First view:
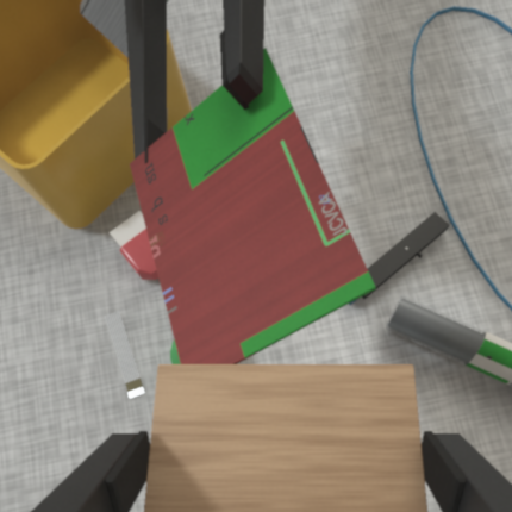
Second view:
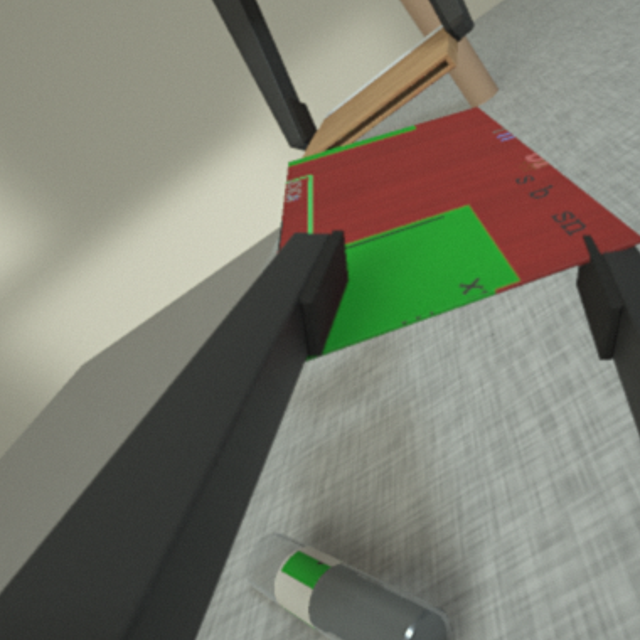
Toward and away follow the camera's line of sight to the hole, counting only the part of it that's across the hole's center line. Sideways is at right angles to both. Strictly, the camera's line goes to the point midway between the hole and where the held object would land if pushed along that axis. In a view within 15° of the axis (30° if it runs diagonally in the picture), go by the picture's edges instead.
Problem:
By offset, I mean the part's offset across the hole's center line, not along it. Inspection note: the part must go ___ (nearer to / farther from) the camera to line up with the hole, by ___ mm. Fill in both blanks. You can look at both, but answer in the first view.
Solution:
Nearer to, 3.9 mm

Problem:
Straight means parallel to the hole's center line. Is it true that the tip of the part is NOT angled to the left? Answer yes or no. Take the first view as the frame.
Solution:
yes

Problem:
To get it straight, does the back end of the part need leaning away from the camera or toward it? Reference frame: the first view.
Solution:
Toward the camera

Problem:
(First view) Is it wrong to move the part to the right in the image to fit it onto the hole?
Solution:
No
